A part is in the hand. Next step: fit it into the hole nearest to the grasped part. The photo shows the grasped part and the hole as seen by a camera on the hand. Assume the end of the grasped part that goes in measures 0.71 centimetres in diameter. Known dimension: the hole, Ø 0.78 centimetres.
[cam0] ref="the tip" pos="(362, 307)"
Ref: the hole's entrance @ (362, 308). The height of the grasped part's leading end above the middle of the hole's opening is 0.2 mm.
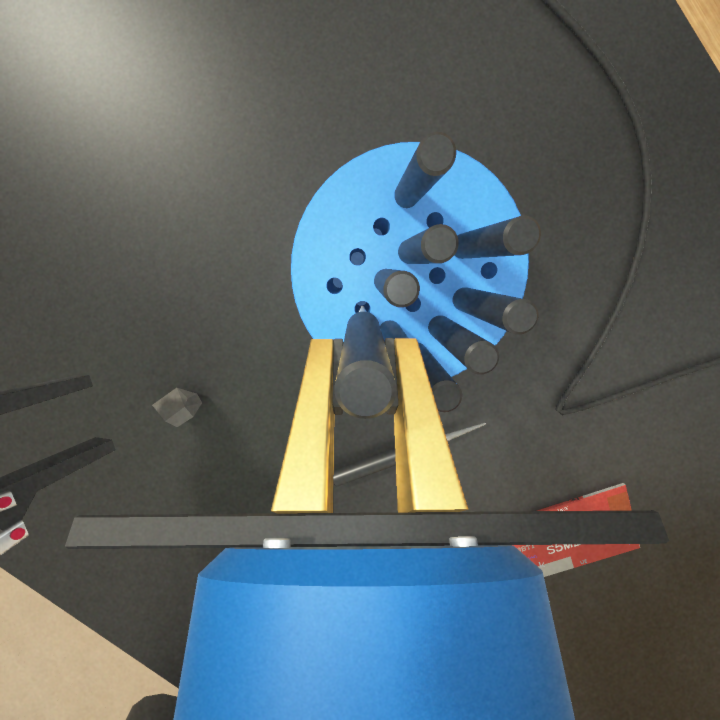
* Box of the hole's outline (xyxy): [354, 300, 370, 317]
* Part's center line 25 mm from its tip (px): (362, 315)
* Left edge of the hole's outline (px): (354, 308)
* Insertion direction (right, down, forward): [0.00, -0.25, 0.97]
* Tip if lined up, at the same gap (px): (362, 309)
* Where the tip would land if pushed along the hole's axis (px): (362, 307)
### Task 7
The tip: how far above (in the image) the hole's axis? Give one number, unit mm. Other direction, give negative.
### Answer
+0.7
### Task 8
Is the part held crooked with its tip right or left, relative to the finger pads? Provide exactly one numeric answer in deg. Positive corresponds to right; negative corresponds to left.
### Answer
+1
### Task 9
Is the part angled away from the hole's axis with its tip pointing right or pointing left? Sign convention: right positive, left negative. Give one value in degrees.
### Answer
+1
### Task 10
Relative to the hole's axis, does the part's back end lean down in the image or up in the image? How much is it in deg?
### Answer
1 degree down
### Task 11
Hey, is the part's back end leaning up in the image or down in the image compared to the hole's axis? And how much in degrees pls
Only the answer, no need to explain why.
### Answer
1 degree down
